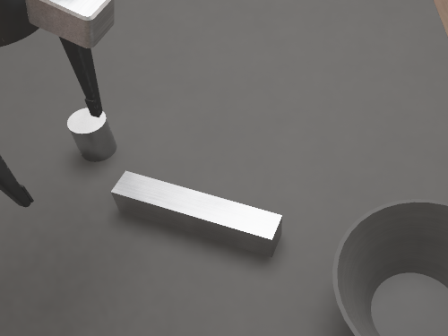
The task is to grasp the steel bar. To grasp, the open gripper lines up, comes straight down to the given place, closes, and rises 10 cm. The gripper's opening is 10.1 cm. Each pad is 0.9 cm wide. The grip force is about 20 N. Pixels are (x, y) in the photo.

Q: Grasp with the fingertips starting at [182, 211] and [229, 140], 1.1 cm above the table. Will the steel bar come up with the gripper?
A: No.
